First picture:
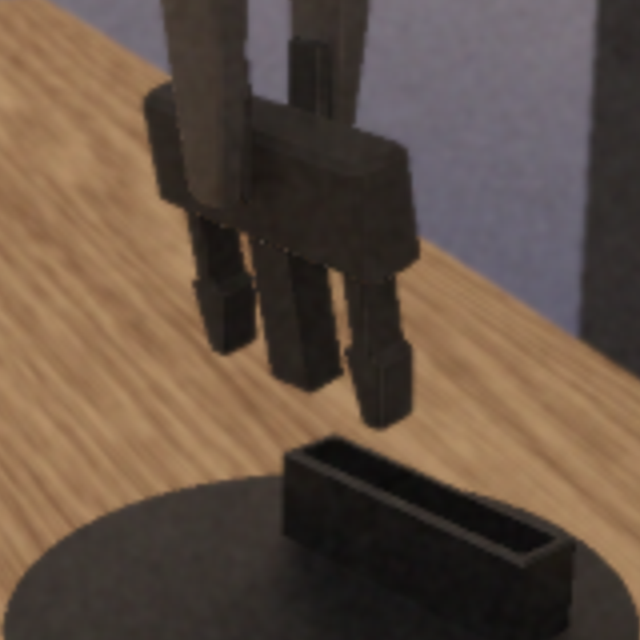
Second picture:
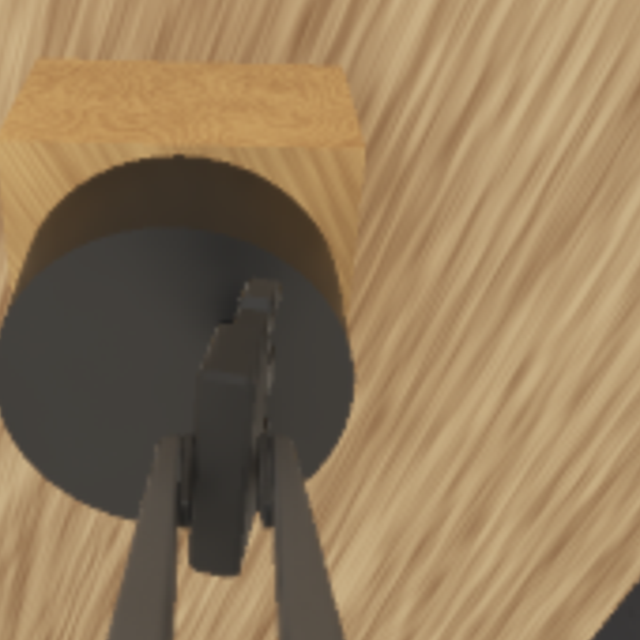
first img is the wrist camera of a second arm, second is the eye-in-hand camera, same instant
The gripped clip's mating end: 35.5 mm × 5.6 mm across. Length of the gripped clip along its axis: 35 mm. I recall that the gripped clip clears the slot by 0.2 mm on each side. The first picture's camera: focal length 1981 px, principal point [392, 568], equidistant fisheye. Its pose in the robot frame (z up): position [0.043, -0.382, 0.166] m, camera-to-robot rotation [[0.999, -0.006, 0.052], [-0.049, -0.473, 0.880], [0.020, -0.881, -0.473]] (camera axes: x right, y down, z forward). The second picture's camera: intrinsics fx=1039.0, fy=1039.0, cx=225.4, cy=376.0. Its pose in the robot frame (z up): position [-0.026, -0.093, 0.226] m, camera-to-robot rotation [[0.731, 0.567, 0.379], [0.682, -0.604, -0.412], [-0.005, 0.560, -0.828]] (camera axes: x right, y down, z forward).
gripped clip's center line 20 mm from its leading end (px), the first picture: [284, 231]
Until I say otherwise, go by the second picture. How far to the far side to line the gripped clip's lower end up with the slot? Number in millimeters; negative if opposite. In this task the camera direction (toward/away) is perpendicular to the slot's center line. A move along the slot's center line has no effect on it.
22.0
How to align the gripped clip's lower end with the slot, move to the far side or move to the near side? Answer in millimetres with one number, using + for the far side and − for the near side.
22.0
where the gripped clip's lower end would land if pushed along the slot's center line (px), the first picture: [307, 427]
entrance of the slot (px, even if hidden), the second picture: [240, 437]
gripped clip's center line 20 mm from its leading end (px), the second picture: [237, 426]
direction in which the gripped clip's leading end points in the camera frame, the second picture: [0.20, -0.55, 0.81]
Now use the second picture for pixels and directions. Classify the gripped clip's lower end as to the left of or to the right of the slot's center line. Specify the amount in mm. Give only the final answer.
3.7 mm right
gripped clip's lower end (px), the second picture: [259, 358]
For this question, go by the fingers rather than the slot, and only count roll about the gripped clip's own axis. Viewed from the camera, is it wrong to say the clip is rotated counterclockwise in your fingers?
Yes
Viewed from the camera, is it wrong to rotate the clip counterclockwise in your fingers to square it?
No
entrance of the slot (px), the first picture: [422, 492]
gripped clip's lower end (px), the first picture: [307, 379]
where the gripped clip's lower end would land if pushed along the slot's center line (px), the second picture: [258, 339]
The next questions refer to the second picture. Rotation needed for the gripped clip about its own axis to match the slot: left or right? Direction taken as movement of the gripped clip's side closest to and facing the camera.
left
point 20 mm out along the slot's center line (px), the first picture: [427, 328]
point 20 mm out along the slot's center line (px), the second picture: [241, 506]
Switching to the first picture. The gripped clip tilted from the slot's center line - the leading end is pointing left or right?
right
